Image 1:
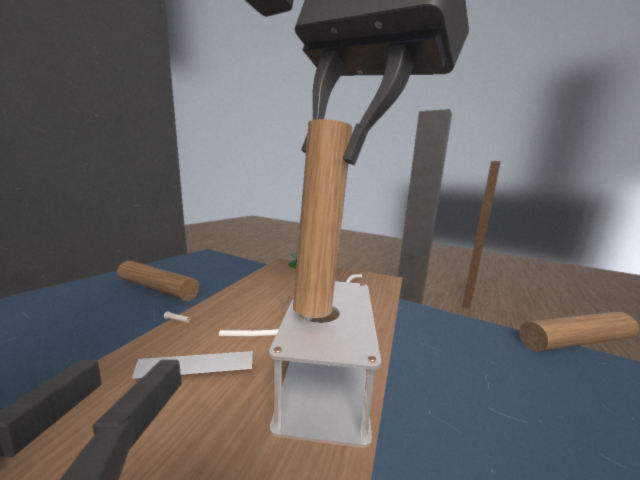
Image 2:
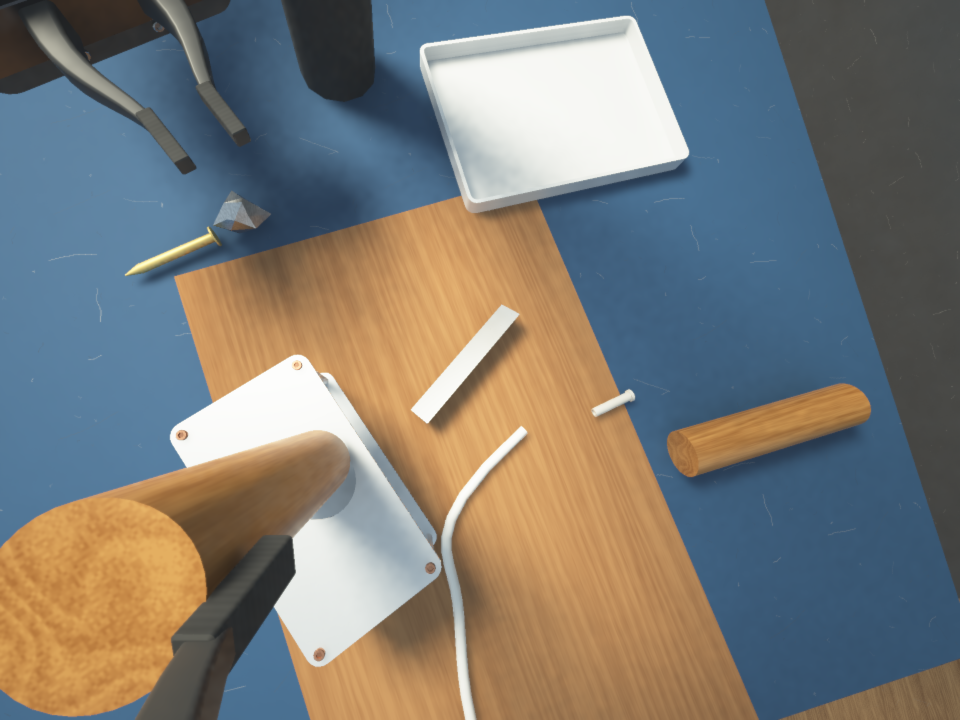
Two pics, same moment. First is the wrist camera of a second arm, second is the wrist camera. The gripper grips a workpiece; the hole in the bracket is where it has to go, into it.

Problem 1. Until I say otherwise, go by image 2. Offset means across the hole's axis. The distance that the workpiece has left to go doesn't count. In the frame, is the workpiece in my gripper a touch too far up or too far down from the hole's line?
up
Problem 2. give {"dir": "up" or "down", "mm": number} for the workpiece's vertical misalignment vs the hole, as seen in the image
{"dir": "up", "mm": 10}
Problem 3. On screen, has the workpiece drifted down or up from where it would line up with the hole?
Up
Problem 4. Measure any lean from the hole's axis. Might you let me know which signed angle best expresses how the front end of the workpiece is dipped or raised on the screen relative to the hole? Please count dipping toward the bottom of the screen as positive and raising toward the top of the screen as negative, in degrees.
-5°
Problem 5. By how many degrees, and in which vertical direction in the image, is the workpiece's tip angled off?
5° up
